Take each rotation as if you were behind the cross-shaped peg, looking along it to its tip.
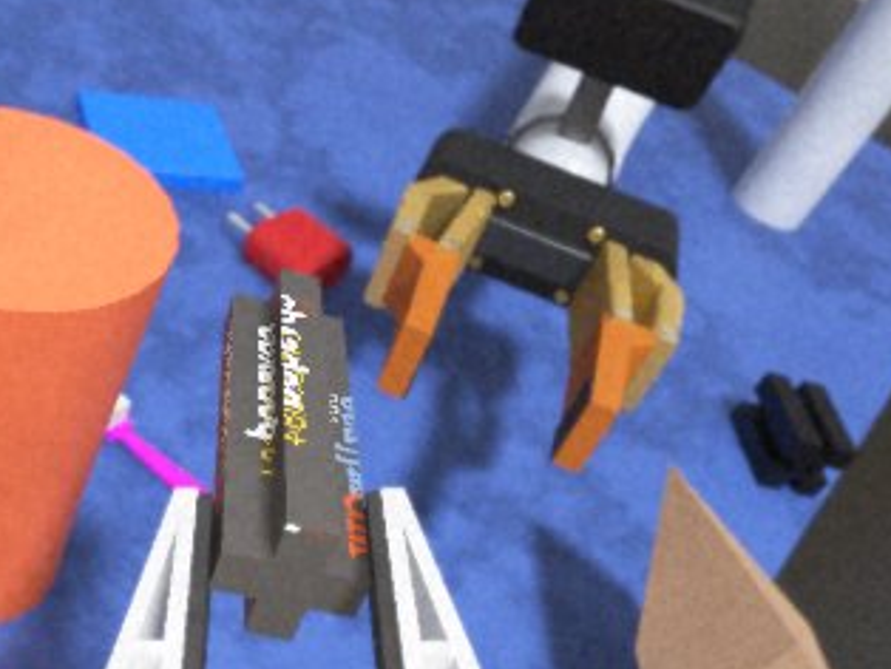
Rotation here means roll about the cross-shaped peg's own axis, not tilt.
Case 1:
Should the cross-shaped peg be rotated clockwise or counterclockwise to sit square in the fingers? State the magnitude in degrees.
Counterclockwise, 16°

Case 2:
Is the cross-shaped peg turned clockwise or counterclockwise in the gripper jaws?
Clockwise
